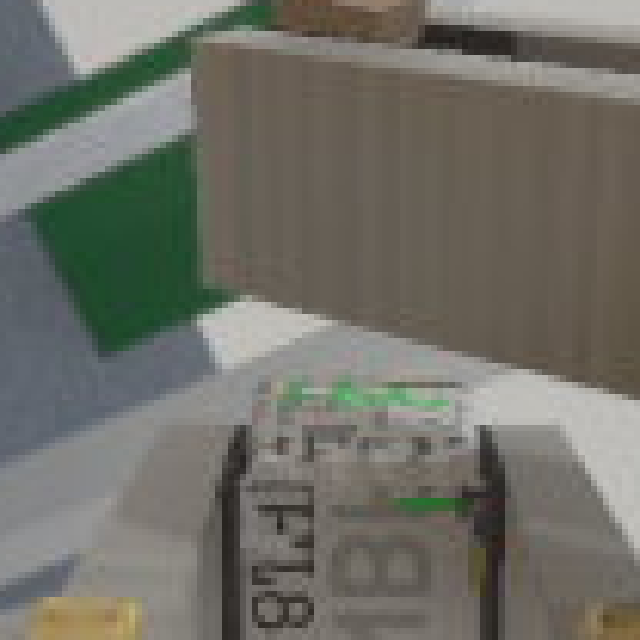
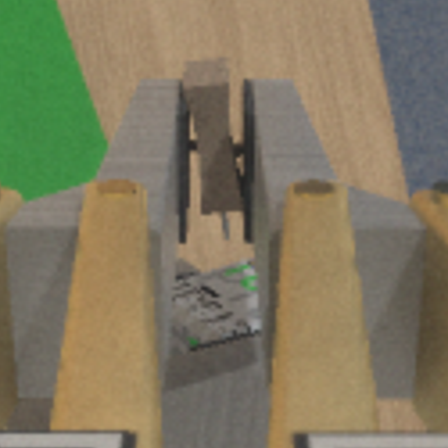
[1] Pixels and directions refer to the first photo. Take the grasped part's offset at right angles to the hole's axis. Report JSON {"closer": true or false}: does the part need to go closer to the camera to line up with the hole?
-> {"closer": true}
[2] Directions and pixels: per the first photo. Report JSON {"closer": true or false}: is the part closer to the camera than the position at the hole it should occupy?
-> {"closer": false}
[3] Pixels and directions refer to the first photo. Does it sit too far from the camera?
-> Yes.
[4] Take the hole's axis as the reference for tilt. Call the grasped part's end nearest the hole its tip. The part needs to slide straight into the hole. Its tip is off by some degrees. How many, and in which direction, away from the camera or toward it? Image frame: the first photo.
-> 9 degrees, away from the camera.
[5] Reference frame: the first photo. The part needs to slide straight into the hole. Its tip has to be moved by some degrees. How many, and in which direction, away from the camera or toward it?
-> 9 degrees, toward the camera.
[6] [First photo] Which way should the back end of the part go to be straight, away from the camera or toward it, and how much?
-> Away from the camera, 9 degrees.
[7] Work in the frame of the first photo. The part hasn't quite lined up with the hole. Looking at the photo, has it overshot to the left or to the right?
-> It has overshot to the right.
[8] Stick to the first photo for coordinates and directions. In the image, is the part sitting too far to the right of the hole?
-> Yes
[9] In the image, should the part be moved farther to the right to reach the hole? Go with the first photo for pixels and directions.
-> No
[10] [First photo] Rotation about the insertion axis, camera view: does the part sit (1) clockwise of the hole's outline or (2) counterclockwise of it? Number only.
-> 1
